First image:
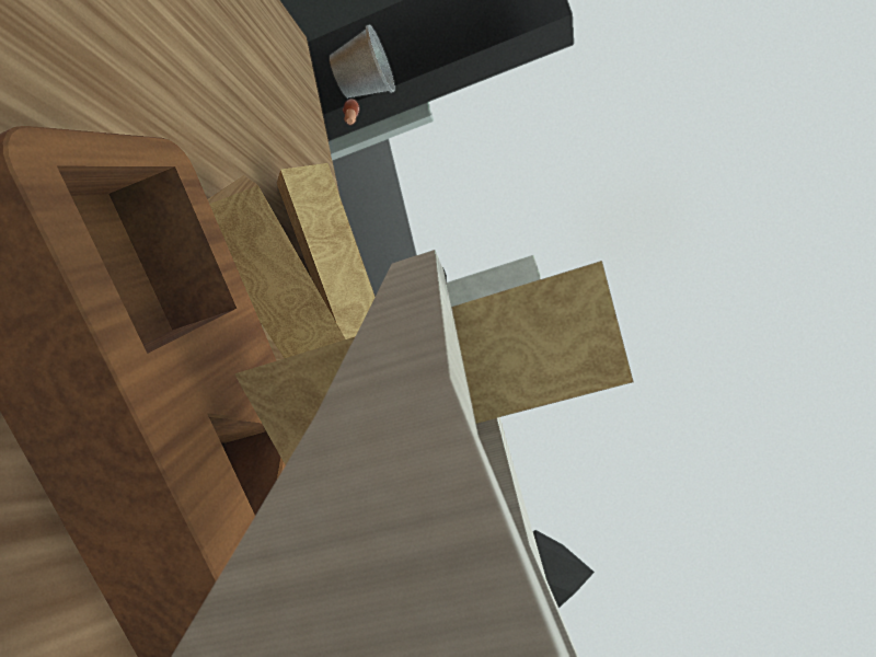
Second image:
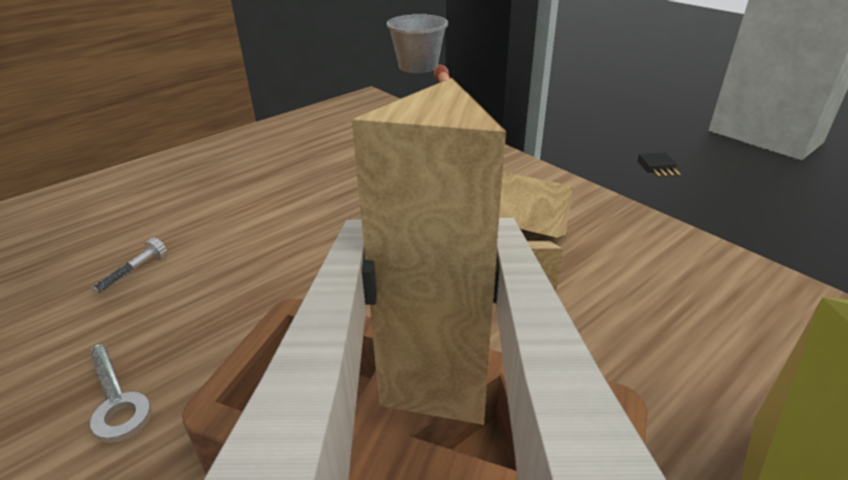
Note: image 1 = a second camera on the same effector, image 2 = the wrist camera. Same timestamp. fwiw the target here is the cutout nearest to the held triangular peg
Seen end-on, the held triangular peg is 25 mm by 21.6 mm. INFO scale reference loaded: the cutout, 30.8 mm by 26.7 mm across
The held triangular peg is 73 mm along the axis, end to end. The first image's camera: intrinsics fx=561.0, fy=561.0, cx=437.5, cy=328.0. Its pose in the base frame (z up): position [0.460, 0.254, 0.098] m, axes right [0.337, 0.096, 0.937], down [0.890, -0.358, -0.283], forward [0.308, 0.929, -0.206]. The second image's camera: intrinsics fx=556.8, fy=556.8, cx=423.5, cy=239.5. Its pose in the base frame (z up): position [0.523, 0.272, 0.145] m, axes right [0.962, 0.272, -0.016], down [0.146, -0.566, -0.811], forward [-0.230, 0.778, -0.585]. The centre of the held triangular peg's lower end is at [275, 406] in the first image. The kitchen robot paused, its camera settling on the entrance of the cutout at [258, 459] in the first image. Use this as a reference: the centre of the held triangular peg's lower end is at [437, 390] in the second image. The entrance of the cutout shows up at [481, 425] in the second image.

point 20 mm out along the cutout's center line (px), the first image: [337, 438]
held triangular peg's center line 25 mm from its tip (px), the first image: [380, 375]
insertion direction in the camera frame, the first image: [-0.94, 0.28, 0.21]
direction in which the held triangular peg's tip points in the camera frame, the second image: [0.02, 0.81, 0.58]
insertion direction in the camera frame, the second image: [0.02, 0.81, 0.58]
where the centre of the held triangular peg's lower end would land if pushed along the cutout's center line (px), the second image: [437, 416]
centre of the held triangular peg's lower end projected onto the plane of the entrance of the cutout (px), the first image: [234, 418]
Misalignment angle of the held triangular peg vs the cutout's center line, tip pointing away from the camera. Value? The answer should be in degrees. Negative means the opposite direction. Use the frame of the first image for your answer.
0
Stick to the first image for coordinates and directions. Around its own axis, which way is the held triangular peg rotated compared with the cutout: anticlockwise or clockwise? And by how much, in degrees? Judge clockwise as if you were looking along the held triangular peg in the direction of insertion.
anticlockwise, 8 degrees
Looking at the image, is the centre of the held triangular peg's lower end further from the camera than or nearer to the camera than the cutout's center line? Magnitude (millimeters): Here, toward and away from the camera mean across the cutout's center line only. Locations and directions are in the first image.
nearer, 5.1 mm
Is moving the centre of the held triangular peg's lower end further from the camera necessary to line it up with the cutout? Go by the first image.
yes
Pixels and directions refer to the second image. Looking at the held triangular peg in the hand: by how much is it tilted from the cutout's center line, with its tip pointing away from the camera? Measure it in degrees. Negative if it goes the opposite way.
0
